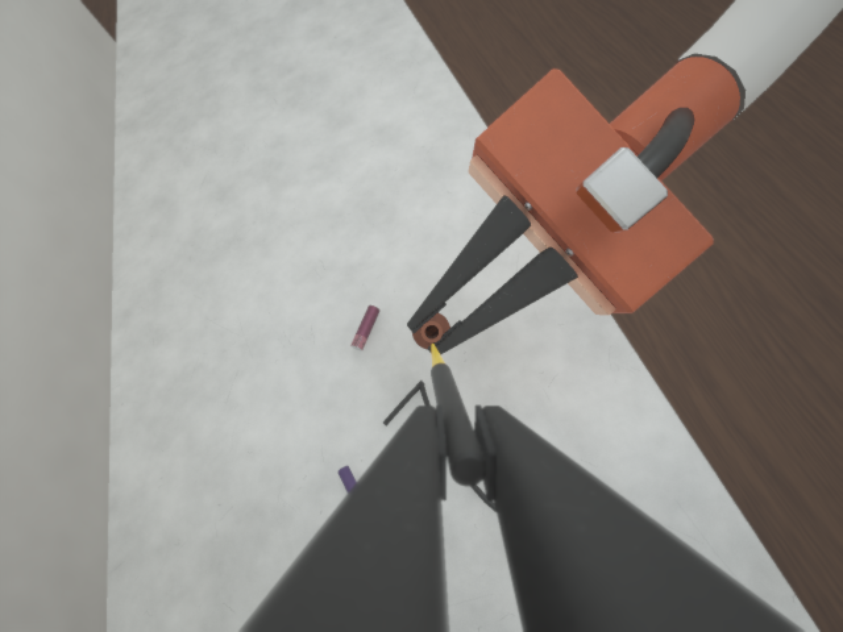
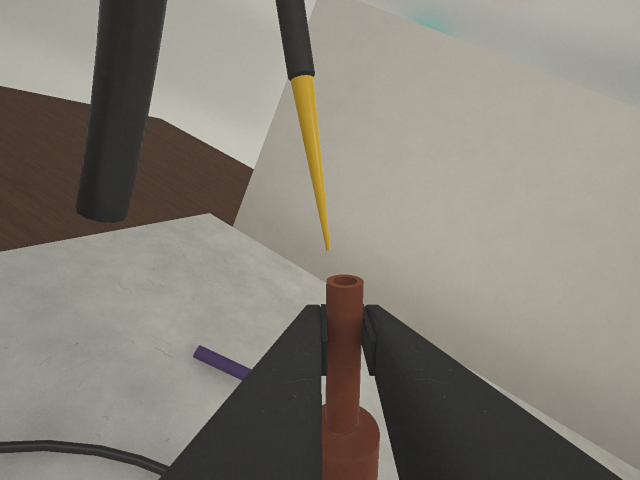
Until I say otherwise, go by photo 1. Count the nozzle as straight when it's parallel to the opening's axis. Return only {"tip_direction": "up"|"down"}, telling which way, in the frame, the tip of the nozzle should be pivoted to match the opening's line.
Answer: {"tip_direction": "down"}

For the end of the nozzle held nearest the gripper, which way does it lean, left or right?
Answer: right

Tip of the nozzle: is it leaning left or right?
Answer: Left.

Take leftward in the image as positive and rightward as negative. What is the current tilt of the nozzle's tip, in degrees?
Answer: 3°

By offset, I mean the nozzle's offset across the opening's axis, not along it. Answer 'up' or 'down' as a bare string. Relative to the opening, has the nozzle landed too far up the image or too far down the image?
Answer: down

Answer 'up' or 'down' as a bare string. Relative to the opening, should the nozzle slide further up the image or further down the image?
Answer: up
